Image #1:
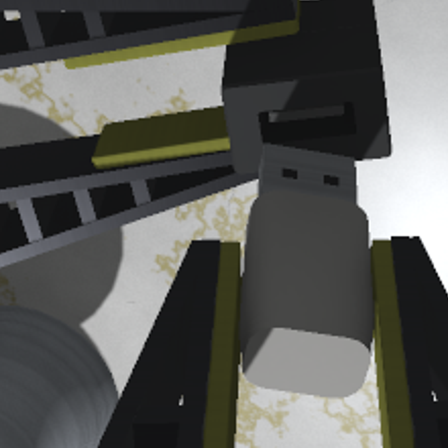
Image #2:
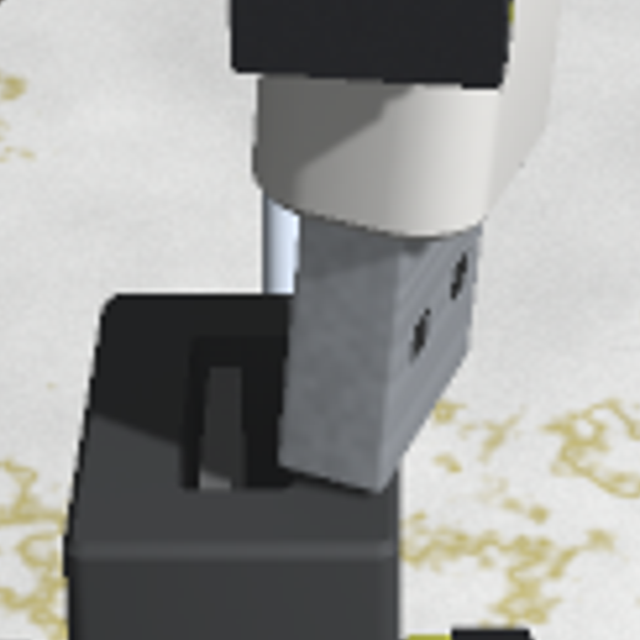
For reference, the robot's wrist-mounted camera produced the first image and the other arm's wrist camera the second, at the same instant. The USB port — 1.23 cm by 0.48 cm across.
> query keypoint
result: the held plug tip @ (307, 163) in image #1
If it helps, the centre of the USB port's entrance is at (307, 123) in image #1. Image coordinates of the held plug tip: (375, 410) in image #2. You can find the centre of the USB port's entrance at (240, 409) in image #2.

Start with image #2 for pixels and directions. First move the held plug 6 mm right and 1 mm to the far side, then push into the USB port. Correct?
Not yet. That move goes the wrong way. Swing the held plug's rear end 5.5 degrees left, pivoting on its leading end. Turn it 18.6 degrees counterclockwise, as seen from its rear end. Move the held plug 6 mm left and 1 mm to the far side. Then slide it straight in.
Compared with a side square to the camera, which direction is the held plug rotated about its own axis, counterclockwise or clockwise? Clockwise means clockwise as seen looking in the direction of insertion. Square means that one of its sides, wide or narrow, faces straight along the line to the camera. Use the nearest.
Clockwise
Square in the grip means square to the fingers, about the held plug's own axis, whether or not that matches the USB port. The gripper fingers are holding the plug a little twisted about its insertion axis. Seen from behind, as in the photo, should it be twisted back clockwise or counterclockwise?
Counterclockwise
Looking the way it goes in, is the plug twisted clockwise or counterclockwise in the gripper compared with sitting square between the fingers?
It's twisted clockwise in the gripper.
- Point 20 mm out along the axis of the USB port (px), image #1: (308, 211)
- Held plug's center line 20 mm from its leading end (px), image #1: (306, 269)
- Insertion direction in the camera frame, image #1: [-0.01, -0.38, 0.93]
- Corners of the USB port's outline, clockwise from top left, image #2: (192, 335), (301, 335), (294, 489), (175, 489)
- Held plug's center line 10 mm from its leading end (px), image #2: (397, 200)
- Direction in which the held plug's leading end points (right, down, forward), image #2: [-0.07, 0.92, 0.39]
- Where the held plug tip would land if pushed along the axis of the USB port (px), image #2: (375, 418)
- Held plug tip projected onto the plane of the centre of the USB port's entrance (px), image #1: (307, 161)
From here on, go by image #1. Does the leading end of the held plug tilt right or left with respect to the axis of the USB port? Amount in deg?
0.5 degrees right
